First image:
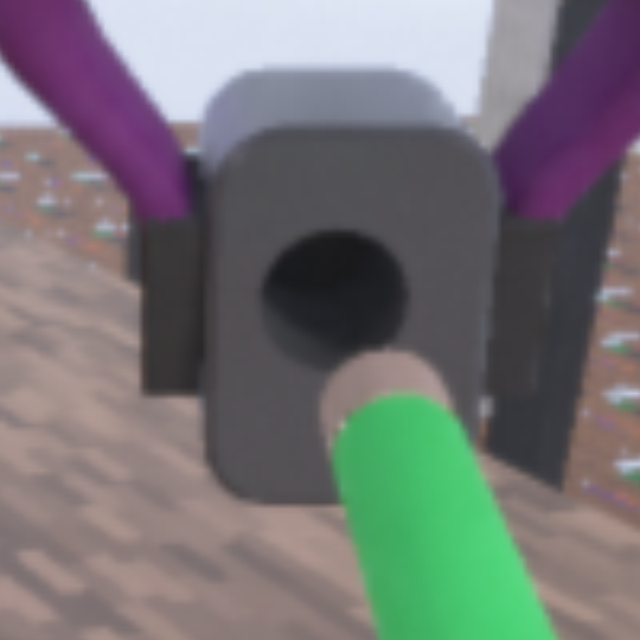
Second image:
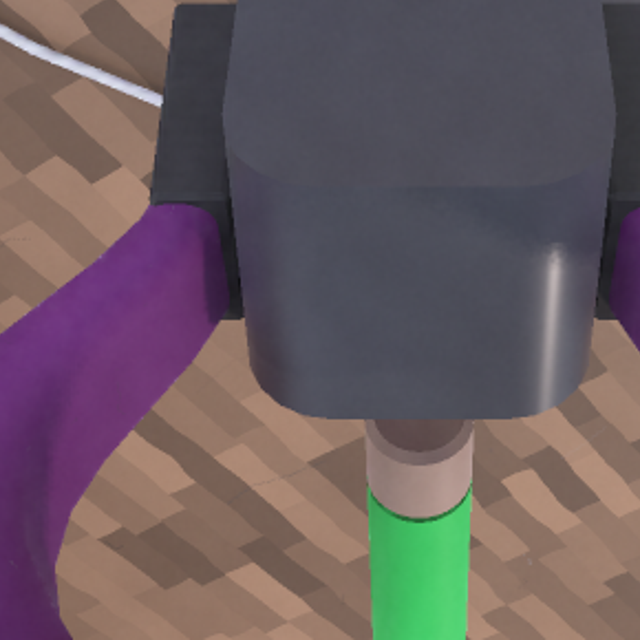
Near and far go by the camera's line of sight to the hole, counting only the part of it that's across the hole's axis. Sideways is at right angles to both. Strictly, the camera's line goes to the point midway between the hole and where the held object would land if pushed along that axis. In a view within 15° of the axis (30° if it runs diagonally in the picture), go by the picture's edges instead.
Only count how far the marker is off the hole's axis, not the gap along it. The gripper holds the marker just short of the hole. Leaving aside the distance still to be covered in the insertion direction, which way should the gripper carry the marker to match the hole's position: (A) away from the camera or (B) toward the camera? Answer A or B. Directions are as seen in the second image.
B
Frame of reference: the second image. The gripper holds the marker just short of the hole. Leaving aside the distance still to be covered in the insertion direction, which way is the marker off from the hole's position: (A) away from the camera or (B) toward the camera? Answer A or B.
A
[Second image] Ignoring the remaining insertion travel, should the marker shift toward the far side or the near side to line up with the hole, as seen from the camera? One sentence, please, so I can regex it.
It should shift toward the near side.
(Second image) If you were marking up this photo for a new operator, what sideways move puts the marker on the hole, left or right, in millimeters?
Left, 2 mm
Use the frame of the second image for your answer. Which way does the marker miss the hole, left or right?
right
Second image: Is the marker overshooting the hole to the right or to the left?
right
